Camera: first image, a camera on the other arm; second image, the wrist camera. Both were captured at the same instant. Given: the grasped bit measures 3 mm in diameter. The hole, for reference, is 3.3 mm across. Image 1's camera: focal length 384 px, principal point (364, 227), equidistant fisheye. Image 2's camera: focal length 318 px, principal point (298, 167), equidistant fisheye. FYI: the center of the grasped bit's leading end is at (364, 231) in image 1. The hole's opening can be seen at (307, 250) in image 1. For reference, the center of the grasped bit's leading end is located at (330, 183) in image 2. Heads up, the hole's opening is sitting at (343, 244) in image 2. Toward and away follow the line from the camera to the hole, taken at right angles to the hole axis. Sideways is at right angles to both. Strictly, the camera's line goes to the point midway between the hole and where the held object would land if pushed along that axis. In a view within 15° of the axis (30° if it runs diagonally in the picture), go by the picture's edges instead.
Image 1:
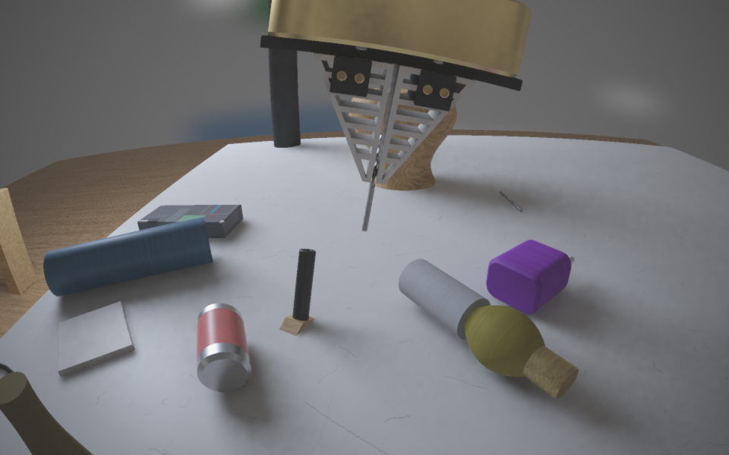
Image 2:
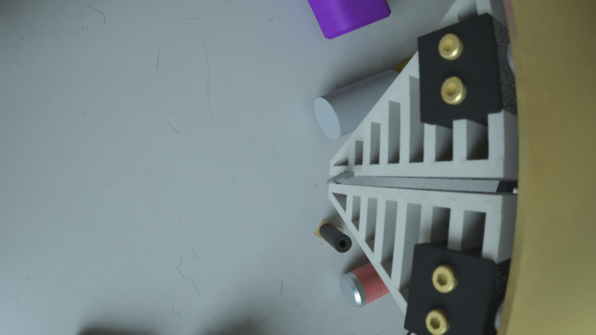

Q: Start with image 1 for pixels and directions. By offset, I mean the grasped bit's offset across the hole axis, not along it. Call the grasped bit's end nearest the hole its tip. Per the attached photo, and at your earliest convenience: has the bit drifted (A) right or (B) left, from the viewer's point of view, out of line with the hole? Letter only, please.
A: A
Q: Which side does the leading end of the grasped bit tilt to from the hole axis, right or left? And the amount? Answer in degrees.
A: Left, 3°
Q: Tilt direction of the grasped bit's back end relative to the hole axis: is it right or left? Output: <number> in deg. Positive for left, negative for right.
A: -3
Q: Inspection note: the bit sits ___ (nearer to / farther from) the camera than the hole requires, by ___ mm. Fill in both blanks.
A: Farther from, 11 mm
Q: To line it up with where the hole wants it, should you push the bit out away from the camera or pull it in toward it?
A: Pull in
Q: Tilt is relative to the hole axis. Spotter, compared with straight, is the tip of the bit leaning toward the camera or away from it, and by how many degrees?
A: Toward the camera, 8°
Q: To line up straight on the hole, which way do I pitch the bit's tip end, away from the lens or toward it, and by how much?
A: Away from the lens, 8°
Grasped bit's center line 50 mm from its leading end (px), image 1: (380, 139)
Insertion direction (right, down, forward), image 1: [-0.14, 0.98, 0.11]
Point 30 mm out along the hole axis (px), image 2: (364, 260)
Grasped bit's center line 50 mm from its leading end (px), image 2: (347, 175)
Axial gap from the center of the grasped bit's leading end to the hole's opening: 12 mm
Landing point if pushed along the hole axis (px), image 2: (324, 182)
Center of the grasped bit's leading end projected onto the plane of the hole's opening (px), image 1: (361, 253)
